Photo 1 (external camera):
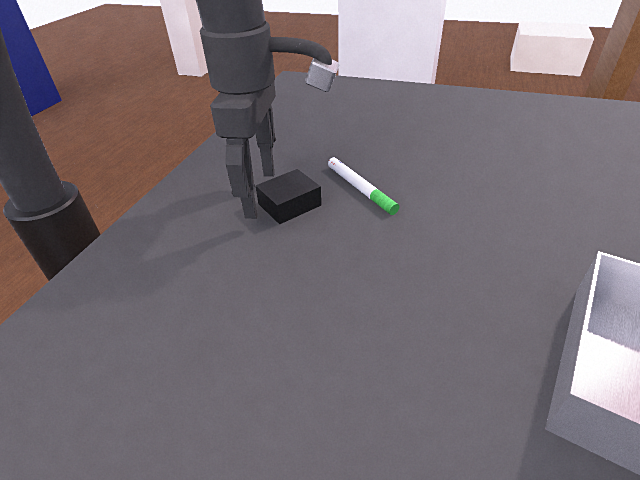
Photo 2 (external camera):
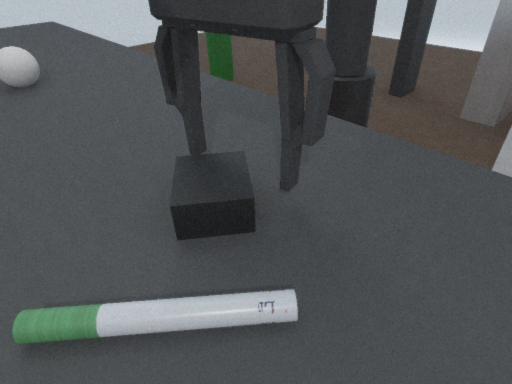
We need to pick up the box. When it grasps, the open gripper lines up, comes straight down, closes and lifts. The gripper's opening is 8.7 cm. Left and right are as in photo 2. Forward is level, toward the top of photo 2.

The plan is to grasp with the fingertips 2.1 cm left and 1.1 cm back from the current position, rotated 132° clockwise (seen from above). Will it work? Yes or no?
Yes
